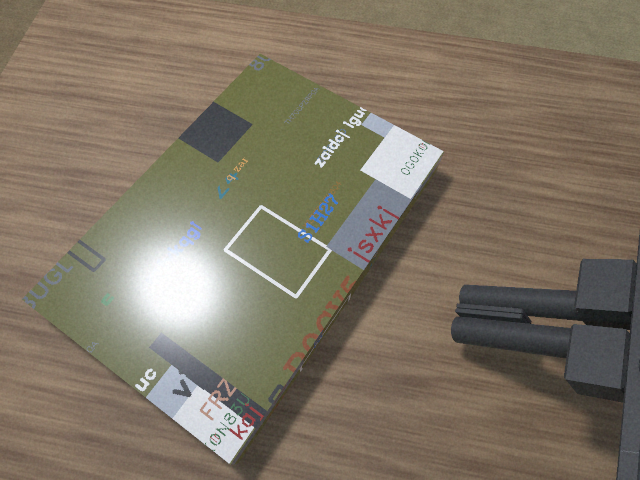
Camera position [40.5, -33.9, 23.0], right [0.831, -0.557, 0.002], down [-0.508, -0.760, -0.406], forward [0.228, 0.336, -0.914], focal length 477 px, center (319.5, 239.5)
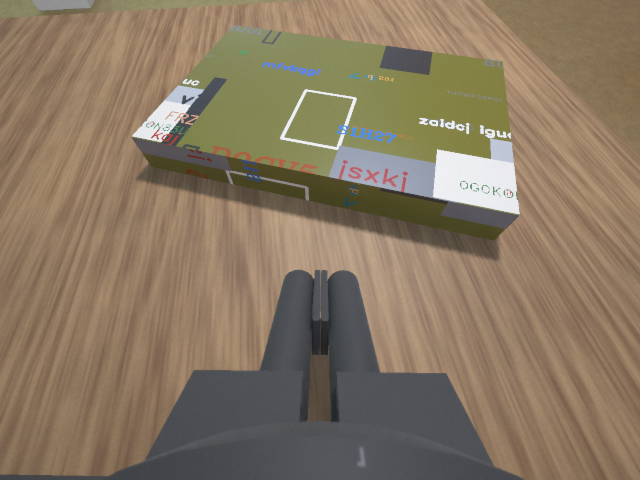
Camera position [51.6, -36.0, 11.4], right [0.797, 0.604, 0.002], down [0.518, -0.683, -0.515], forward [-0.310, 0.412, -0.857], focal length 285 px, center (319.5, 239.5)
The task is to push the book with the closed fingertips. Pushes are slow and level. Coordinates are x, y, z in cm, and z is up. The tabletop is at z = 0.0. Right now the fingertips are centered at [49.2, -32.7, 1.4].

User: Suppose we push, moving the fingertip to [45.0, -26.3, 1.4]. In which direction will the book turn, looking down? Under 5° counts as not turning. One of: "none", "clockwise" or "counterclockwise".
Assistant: none
